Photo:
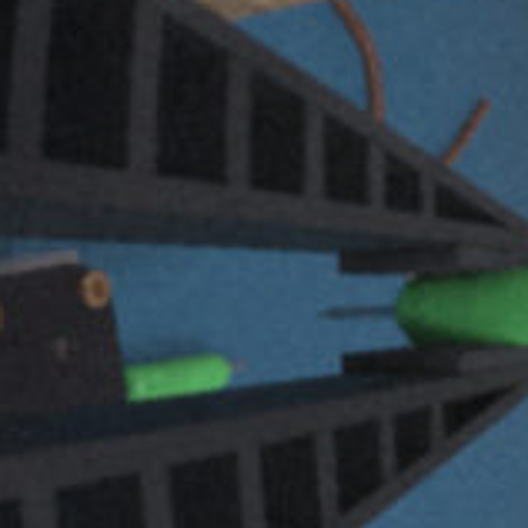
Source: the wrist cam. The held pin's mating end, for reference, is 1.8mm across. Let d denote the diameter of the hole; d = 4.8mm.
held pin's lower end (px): (318, 314)
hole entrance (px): (65, 350)
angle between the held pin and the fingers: 92.9°
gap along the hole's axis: 53.4 mm
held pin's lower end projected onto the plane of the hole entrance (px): (60, 322)

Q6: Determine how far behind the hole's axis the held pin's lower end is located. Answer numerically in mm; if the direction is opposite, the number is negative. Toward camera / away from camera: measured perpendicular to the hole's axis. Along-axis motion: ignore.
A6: -1.3

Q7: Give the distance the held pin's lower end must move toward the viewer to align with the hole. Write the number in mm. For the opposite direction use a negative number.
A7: -1.3

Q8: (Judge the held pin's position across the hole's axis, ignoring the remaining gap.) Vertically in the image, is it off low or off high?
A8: High

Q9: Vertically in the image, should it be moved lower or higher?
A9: Lower

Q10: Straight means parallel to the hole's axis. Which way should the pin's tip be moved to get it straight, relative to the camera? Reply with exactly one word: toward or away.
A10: toward

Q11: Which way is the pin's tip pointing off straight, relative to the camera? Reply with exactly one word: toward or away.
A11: away
